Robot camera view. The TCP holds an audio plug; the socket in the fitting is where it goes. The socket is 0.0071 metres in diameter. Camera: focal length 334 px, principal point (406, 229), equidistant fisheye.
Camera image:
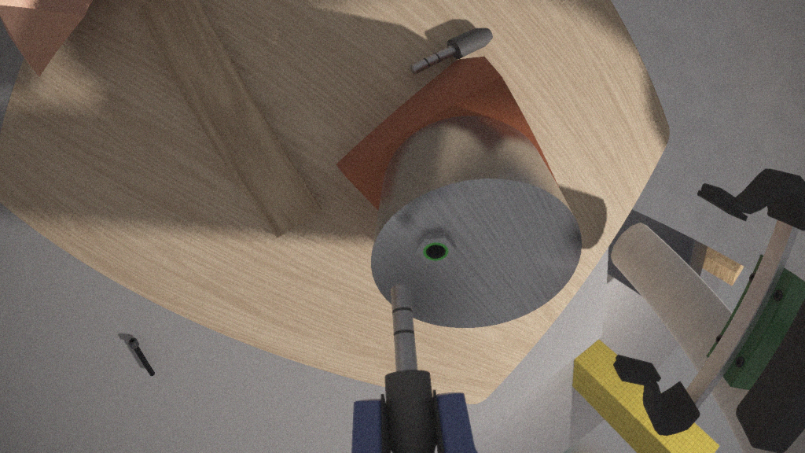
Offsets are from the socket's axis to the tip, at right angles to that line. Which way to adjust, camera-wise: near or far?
Near.
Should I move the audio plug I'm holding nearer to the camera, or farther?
I should move it nearer.
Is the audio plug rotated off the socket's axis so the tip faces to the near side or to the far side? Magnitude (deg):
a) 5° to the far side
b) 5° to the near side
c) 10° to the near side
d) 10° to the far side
c
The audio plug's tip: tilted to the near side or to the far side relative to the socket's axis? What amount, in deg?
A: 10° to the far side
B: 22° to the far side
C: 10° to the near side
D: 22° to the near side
C
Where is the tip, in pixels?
(400, 286)
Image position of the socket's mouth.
(435, 251)
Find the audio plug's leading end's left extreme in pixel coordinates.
(393, 287)
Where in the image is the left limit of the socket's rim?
(425, 251)
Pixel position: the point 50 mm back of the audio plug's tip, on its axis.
(413, 443)
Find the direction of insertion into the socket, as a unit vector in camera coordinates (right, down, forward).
[0.04, -0.66, 0.75]
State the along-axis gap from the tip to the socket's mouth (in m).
0.0148 m
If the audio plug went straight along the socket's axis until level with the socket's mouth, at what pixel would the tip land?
(402, 254)
